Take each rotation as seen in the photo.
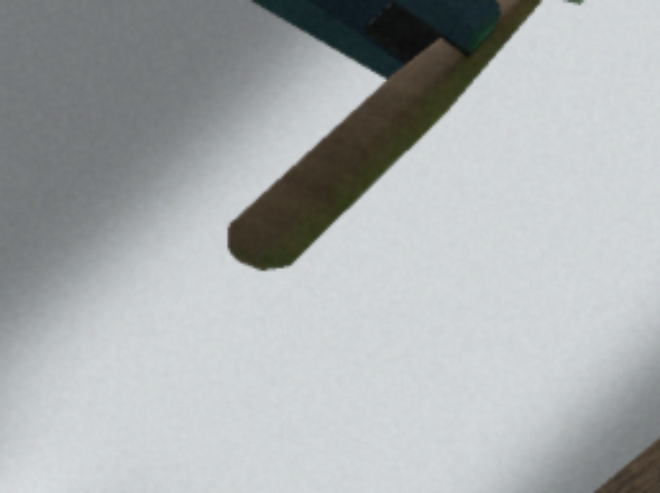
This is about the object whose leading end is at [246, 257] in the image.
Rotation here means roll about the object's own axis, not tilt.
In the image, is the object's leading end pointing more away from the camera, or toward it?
Toward

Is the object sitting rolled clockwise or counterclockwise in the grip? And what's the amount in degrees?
30 degrees counterclockwise
